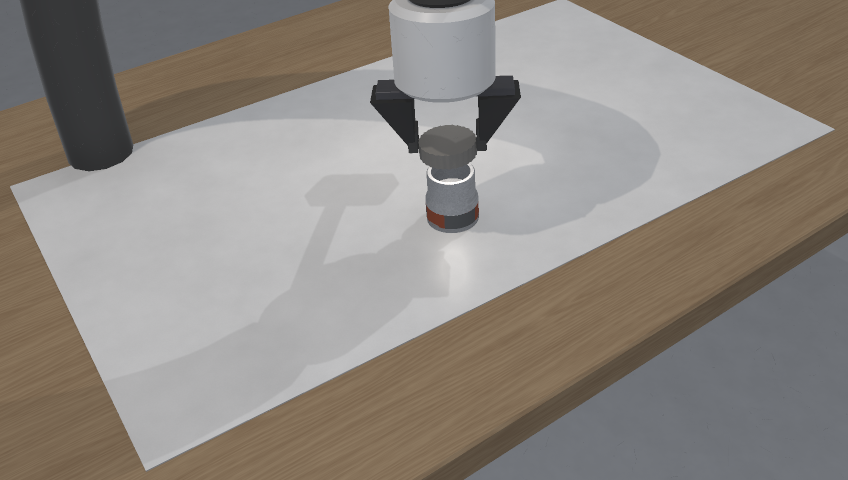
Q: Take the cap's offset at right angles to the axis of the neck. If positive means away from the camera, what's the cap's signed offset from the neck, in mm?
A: -8.3 mm
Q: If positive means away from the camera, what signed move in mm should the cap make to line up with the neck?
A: +8.3 mm
